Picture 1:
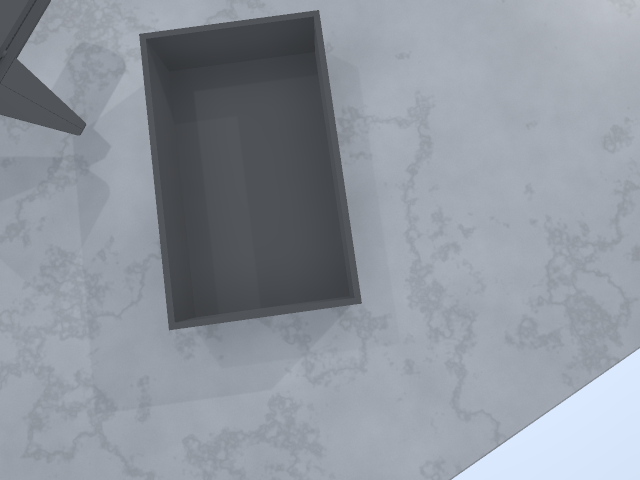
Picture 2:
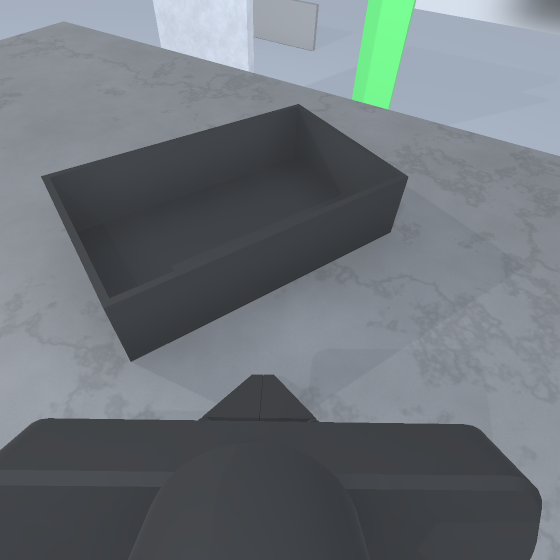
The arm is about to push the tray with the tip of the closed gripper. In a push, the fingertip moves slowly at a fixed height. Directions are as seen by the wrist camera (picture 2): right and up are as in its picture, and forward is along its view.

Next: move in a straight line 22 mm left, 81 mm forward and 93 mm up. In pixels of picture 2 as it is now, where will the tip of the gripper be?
[235, 210]

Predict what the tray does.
It slides along with almost no turn.

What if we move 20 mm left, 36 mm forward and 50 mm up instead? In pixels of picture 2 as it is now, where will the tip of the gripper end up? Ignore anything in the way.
[229, 274]

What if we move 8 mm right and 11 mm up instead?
[280, 357]
